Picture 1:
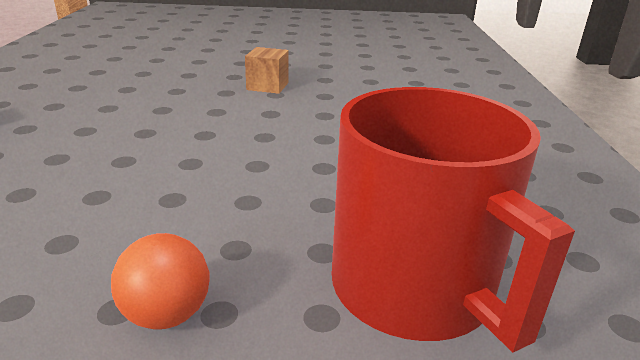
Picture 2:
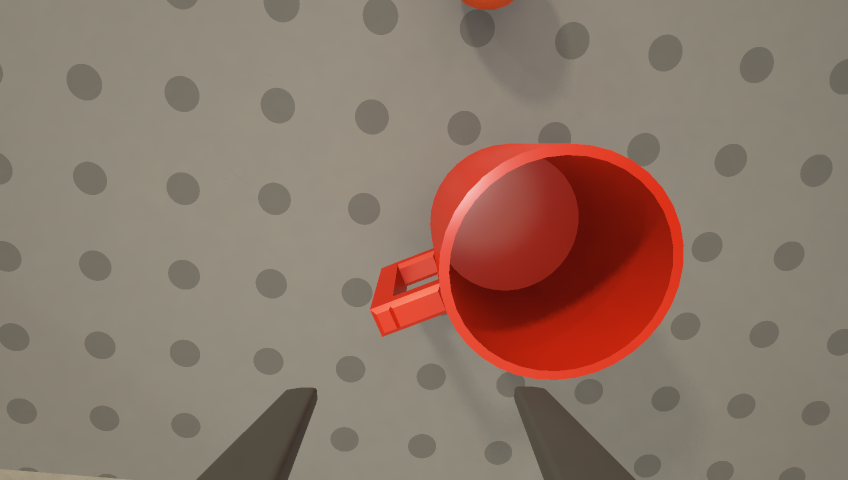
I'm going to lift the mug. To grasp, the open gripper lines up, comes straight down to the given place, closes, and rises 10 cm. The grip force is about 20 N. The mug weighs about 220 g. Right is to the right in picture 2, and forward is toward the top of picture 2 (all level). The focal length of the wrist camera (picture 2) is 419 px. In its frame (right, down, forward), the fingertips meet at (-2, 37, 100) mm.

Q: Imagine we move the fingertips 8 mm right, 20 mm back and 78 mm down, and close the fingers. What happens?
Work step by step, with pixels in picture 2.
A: Open fingertips: (379, 328) and (488, 328)
Their height above the table: 54 mm
Way in: a finger hits the mug at (518, 366).
Answer: A finger hits the mug on the way in.

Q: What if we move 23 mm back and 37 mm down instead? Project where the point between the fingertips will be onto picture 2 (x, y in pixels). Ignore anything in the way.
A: (416, 389)

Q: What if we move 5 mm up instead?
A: (416, 406)

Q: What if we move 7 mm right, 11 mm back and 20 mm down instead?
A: (440, 386)

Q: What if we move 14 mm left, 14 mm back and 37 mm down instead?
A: (373, 366)

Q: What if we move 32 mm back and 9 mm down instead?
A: (416, 477)

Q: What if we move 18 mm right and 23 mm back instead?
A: (489, 474)

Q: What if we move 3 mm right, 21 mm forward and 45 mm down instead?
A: (424, 259)
